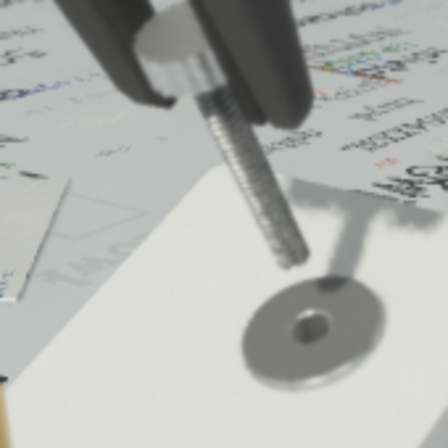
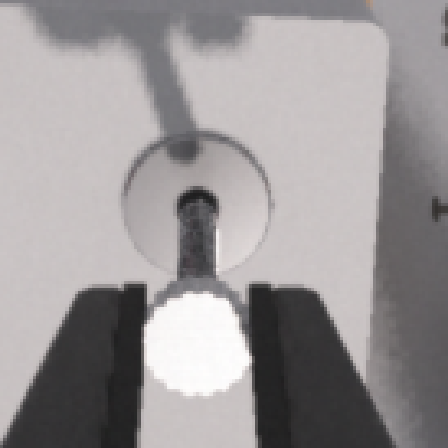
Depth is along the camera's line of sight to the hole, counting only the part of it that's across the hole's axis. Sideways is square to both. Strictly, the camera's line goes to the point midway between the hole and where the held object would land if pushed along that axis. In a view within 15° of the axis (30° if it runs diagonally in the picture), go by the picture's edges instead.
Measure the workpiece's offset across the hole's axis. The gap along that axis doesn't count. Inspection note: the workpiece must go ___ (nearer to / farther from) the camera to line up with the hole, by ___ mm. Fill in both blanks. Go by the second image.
Farther from, 1.8 mm
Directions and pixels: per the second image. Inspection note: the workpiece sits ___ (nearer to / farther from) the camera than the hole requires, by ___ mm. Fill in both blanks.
Nearer to, 1.8 mm
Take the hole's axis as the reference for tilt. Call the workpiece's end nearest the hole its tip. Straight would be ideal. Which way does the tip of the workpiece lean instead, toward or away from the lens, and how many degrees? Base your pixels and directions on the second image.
Toward the lens, 2°
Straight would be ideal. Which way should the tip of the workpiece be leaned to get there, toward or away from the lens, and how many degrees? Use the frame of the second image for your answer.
Away from the lens, 2°
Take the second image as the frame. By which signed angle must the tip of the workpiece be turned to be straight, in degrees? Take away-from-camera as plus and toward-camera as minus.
+2°
